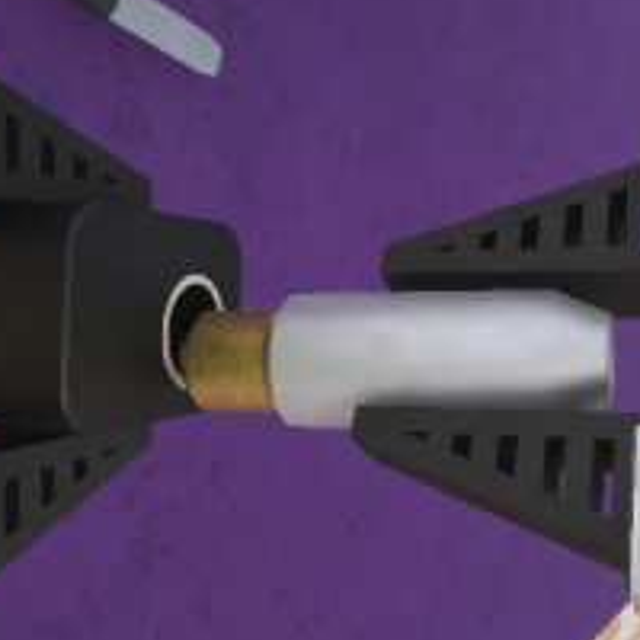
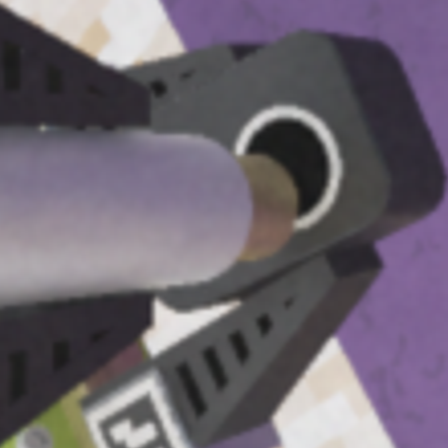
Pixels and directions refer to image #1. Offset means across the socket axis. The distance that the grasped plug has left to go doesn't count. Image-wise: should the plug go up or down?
Up
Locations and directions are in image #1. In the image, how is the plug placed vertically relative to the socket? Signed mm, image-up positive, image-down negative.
-3.7 mm
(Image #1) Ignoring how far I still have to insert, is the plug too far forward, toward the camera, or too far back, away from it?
It's too far forward.
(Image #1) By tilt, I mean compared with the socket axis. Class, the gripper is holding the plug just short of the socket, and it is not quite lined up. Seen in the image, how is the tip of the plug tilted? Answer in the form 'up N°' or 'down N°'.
down 2°
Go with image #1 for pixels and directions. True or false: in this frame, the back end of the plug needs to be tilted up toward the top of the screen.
False
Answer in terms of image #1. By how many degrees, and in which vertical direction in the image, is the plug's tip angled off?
2° down
